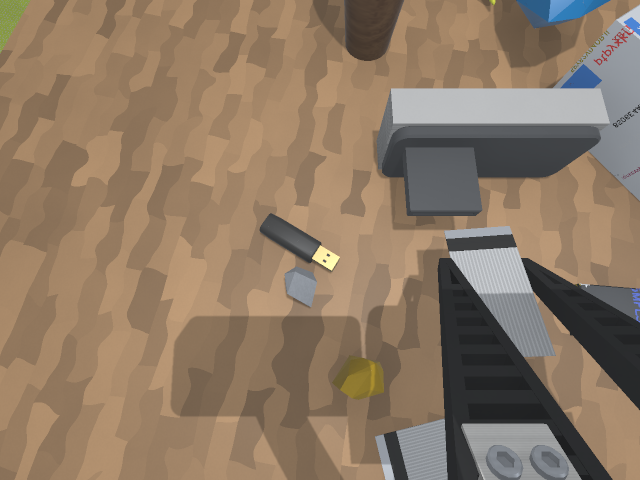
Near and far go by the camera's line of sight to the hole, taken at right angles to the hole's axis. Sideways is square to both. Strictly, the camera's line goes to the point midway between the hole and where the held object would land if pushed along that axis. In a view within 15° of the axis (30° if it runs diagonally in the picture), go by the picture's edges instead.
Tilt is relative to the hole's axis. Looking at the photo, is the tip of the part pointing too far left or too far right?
It's pointing too far left.
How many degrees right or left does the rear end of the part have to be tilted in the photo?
6.5° left.
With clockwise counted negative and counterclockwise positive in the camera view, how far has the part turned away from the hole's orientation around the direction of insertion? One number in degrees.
+7.4°
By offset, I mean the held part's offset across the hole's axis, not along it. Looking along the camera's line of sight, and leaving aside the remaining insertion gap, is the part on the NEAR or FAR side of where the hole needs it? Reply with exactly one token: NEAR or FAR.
NEAR
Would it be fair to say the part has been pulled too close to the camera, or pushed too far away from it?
pulled
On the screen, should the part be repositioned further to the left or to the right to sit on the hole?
It should be repositioned further to the left.
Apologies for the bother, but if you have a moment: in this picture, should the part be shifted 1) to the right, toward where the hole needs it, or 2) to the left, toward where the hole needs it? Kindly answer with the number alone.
2
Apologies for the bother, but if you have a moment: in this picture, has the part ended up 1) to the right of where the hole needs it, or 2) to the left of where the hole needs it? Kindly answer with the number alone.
1
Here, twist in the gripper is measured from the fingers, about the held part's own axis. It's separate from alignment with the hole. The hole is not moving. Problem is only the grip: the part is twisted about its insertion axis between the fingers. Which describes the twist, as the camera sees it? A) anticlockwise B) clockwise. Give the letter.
A
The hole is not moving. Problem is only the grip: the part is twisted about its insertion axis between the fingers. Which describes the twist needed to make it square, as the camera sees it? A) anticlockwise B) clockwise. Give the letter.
B
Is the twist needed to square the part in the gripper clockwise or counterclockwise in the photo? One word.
clockwise
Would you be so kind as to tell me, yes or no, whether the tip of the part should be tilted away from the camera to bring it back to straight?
No
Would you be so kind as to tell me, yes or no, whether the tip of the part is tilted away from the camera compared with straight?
Yes
